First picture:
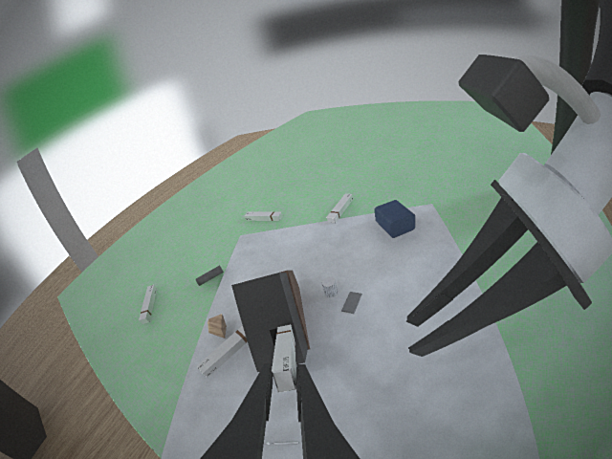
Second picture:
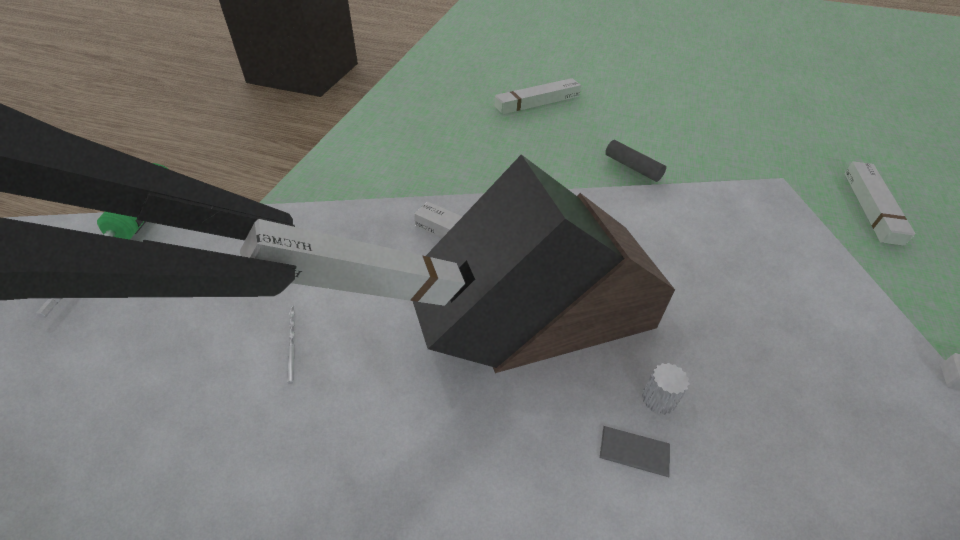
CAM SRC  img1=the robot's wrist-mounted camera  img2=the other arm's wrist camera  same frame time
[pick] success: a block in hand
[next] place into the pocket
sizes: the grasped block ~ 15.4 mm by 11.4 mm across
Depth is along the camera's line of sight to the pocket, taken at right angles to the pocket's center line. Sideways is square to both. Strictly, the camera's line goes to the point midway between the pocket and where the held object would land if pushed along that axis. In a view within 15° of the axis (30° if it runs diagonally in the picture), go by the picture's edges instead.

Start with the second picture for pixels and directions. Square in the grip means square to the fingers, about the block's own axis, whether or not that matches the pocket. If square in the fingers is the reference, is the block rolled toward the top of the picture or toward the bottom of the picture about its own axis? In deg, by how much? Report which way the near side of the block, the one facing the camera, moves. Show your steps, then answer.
Across its tip, its midline runs from (443, 294) to (461, 274)
Square in the fingers, that would run from (442, 291) to (462, 278)
So it's rolled about 14° toward the top of the picture
So: 14° up
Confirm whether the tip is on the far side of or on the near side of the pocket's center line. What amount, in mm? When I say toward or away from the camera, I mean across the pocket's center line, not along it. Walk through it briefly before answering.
The second picture: tip at (452, 284), pocket at (459, 281)
The first picture: tip at (286, 333), pocket at (278, 337)
Let g be the gap along the axis, d the offset away from the second picture's camera, and s the offset downward in the second picture
s ≈ 2.5 mm
In the second picture it looks 2.2 mm out along the axis: 0.76 g + 0.64 d = 2.2
In the first picture it looks -6.4 mm out along the axis: 0.29 g + 0.95 d + 0.14 s = -6.4
Solving: g = 12.0 mm, d = -10.8 mm
So: 10.8 mm to the near side
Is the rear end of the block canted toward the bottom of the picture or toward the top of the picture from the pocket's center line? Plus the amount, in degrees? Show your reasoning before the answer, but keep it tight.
Tip at (452, 284)
50 mm back along its center line: (347, 265)
If it were straight, that would be at (354, 244)
The difference has a component of 21.8 px toward the bottom of the picture
At about 2.74 px/mm, that's 21.8 / 2.74 = 8.0 mm
Its rear end leans asin(8.0 / 50) = 9° that way, so its tip points toward the top of the picture
So: 9° down
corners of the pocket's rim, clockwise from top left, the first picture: (269, 330), (282, 326), (287, 343), (274, 346)
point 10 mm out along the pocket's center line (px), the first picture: (276, 339)
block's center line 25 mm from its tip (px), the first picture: (285, 344)
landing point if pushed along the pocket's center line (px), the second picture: (471, 292)
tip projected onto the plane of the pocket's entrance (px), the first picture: (288, 330)
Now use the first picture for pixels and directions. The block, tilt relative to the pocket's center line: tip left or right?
left
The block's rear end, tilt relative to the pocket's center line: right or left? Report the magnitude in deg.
9° right
